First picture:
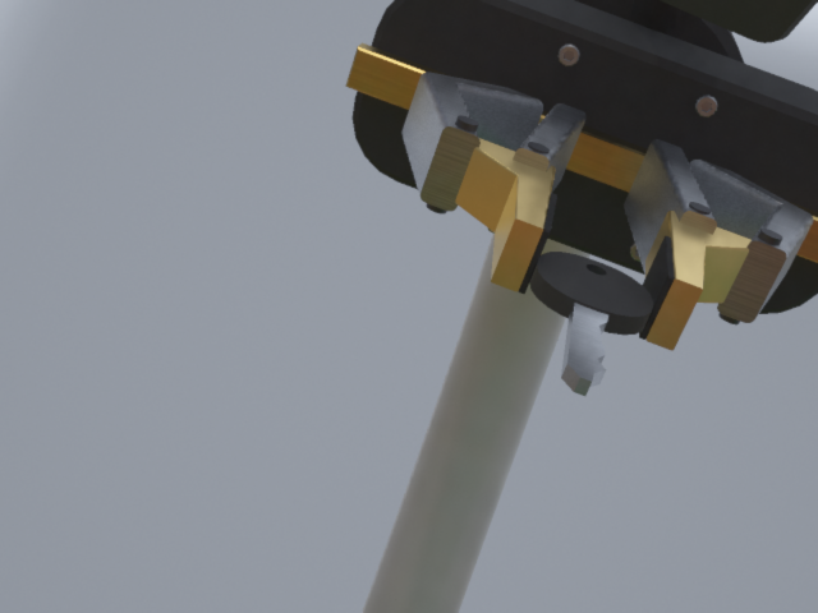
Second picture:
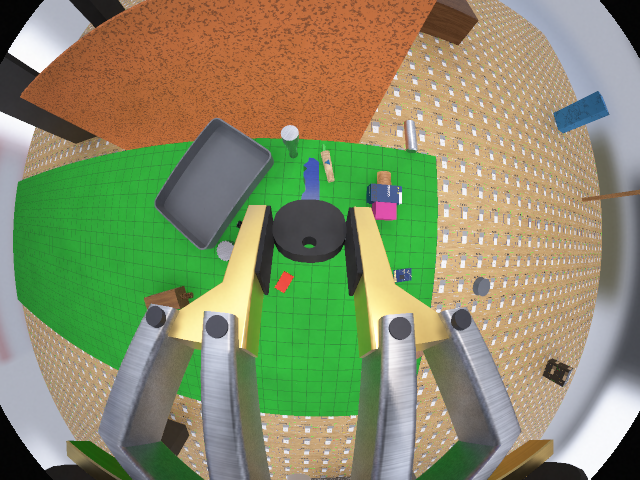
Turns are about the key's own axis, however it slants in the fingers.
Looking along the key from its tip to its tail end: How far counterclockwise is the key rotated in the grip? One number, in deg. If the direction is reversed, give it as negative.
1
